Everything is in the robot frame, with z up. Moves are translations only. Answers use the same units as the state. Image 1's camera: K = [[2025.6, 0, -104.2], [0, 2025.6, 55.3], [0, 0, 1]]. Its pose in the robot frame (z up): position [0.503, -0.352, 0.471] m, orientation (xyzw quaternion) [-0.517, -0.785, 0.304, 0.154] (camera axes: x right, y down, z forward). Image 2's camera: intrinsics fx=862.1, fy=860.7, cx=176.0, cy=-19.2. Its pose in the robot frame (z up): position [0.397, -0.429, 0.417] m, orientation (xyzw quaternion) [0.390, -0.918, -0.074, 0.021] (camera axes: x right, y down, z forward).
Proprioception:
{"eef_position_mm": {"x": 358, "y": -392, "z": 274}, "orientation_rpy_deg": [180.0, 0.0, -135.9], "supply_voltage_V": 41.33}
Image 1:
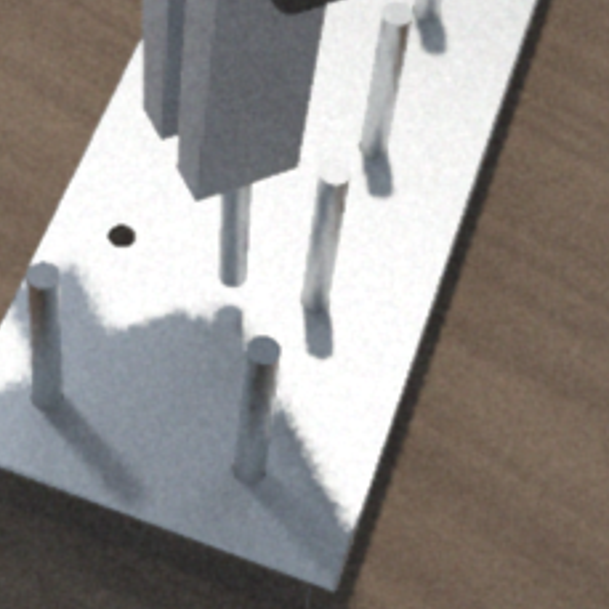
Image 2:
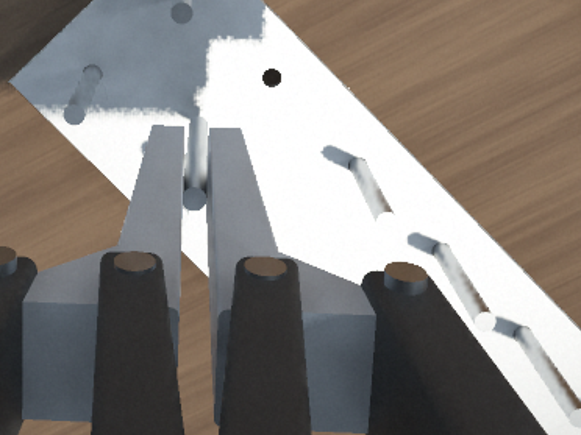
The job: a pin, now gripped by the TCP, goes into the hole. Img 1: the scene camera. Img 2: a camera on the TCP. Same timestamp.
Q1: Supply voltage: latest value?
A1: 41.33 V
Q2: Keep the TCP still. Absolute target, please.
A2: {"x": 358, "y": -392, "z": 274}
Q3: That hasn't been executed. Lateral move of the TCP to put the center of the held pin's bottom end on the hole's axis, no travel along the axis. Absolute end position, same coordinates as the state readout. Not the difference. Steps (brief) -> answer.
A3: Now at {"x": 358, "y": -392, "z": 274}
Move by {"x": -5, "y": -18, "z": 0}
x: 358 - 5 = 353
y: -392 - 18 = -410
z: 274 + 0 = 274
Answer: {"x": 353, "y": -410, "z": 274}
